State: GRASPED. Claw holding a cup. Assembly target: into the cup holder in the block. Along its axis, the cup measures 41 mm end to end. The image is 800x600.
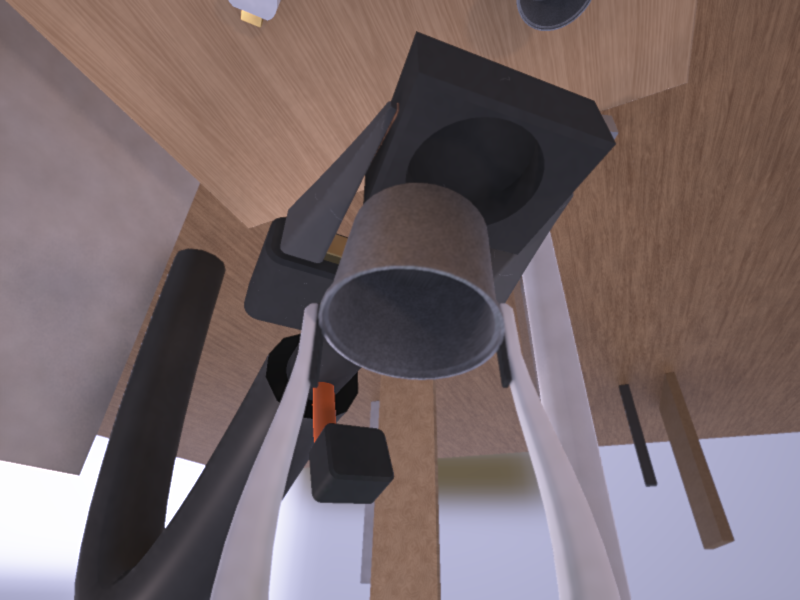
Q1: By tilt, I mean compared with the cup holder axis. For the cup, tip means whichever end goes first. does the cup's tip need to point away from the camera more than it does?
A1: no
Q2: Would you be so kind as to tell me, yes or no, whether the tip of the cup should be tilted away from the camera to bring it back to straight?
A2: No
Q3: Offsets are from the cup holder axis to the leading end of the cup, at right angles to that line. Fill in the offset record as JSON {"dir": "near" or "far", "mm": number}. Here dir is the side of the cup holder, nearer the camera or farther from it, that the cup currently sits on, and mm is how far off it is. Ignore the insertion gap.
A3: {"dir": "far", "mm": 5.3}
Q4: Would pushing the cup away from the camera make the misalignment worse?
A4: Yes
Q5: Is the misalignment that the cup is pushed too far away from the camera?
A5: Yes
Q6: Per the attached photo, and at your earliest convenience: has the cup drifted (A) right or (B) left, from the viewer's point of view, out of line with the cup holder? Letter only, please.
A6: B
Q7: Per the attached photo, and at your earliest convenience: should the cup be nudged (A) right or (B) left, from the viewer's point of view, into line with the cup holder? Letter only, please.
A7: A
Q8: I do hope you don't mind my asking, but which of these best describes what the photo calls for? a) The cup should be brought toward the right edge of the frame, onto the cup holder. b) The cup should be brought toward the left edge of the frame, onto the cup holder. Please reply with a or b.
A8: a
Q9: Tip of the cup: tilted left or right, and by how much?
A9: Right by 4.9°
